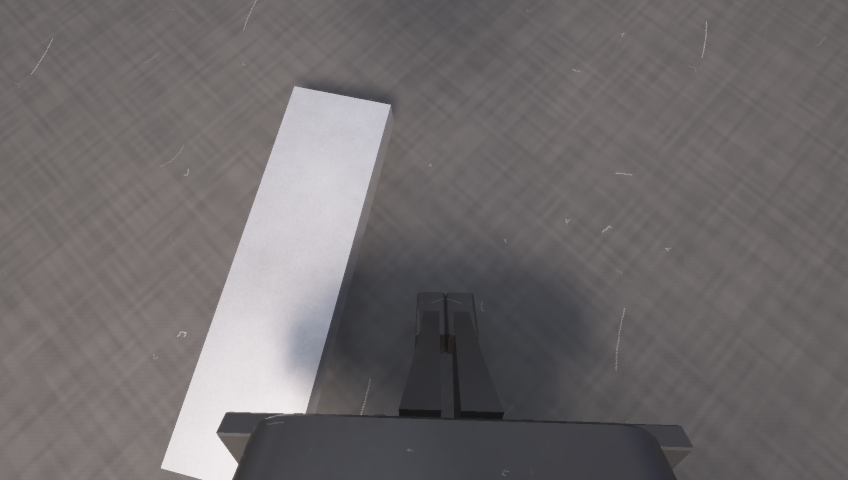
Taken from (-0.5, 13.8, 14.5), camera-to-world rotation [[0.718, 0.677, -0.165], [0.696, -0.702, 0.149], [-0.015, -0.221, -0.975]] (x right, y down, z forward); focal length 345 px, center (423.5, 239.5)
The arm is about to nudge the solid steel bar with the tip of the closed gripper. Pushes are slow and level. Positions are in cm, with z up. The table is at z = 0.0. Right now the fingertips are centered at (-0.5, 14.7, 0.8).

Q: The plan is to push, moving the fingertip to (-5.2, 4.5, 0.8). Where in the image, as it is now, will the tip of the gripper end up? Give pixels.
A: (161, 412)

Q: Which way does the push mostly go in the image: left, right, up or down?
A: left

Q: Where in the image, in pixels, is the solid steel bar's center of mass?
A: (295, 268)

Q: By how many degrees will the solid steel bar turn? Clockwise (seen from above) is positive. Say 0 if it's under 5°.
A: 35

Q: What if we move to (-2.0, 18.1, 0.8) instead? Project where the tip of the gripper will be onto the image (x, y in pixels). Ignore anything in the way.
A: (475, 215)

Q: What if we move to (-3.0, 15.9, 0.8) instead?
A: (420, 236)

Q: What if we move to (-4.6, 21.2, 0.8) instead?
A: (478, 127)

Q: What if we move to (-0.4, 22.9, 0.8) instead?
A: (578, 161)
